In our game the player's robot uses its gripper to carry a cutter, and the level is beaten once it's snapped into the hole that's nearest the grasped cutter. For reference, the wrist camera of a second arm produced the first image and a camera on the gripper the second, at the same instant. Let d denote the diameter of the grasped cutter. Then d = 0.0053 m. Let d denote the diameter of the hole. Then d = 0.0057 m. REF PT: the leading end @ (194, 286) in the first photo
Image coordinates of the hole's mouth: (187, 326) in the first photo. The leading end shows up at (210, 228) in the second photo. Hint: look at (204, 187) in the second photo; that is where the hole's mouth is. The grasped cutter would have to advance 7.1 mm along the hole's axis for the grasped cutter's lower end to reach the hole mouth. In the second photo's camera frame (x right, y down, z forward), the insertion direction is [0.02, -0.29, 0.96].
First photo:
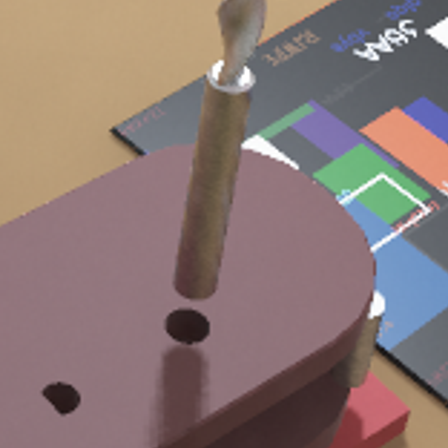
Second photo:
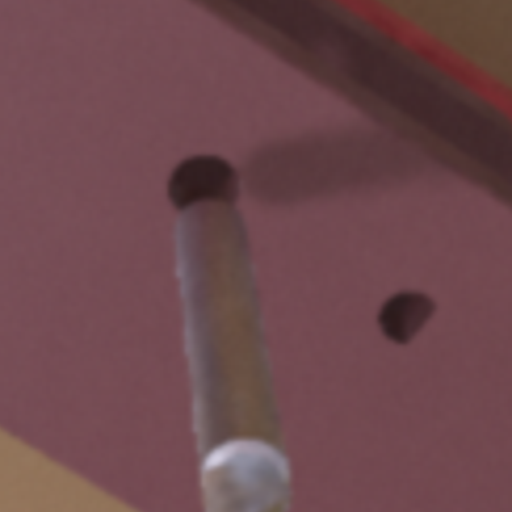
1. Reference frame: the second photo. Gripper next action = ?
It's lined up and straight, so slide it straight in.
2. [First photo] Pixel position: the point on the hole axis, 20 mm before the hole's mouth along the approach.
(207, 211)
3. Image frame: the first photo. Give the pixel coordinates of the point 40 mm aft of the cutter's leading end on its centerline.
(237, 37)
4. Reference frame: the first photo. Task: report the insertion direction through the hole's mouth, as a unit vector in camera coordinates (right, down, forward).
[-0.11, 0.80, 0.59]
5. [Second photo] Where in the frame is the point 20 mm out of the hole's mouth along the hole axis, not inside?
(221, 311)
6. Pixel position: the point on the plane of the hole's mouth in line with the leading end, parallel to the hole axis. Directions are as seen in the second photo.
(204, 187)
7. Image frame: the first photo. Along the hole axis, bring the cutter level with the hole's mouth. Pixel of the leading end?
(187, 326)
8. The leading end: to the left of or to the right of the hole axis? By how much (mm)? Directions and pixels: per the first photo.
0 mm
